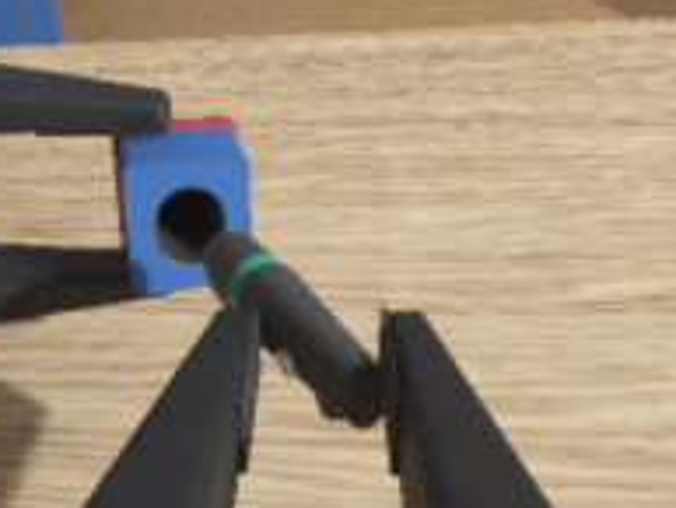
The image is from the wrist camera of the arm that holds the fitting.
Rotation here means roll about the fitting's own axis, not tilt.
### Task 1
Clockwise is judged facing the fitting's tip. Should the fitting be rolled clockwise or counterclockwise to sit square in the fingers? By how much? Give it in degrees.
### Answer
Counterclockwise, 14 degrees
